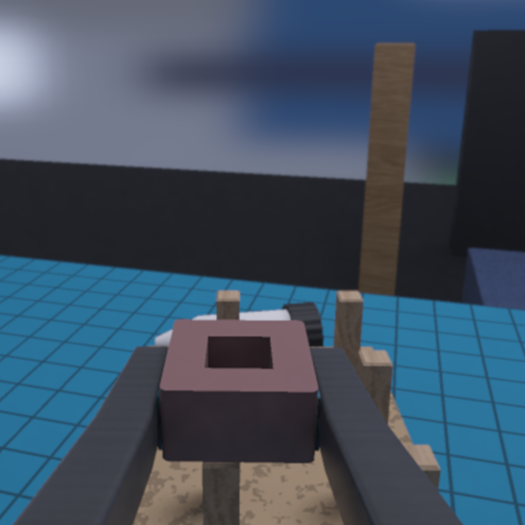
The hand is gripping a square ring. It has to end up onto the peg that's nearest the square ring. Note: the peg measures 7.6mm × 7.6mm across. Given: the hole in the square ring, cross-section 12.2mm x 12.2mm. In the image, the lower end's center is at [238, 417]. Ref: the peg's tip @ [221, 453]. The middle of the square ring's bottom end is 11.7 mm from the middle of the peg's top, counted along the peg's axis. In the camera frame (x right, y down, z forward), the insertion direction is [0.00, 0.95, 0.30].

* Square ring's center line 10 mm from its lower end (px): [238, 372]
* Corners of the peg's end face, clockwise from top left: [207, 443], [236, 443], [236, 463], [205, 463]
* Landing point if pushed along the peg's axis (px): [238, 468]
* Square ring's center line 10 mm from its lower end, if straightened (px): [238, 372]
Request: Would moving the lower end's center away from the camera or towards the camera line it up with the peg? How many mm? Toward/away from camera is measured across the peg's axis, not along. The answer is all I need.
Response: Away, 5 mm
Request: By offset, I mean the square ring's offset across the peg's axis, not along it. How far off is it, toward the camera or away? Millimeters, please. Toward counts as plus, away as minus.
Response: +5 mm
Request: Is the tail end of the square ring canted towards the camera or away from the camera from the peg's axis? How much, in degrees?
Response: Away, 0.2 degrees
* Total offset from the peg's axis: 6 mm
